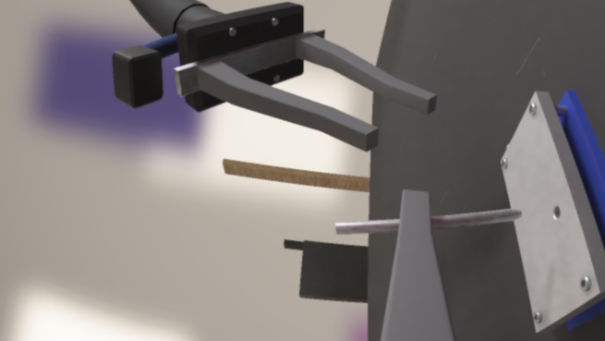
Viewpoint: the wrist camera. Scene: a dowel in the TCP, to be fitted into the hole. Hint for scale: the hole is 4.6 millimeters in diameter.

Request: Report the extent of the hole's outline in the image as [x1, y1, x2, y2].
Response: [553, 206, 559, 218]
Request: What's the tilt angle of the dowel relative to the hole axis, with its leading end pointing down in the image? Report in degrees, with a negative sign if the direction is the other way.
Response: -6
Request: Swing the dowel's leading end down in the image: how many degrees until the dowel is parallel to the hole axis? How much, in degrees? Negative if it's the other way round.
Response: 6
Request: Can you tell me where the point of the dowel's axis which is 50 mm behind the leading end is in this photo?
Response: (378, 226)
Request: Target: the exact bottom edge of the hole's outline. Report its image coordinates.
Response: (556, 218)
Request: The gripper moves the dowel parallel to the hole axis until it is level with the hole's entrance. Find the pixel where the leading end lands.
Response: (556, 212)
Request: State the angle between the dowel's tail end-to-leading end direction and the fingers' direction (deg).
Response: 86°
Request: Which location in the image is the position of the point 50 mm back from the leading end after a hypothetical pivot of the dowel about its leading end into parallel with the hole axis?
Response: (378, 211)
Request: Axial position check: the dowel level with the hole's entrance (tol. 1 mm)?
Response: no
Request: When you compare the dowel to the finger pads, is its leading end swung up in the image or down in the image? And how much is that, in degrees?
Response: up, 9°
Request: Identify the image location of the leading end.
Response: (520, 213)
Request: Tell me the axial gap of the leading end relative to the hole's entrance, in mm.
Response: 15 mm
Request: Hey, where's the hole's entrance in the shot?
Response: (556, 212)
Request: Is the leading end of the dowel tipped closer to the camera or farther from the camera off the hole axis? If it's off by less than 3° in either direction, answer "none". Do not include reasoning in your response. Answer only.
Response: closer
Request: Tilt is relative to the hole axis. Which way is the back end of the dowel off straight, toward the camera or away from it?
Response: Away from the camera, by 8°.
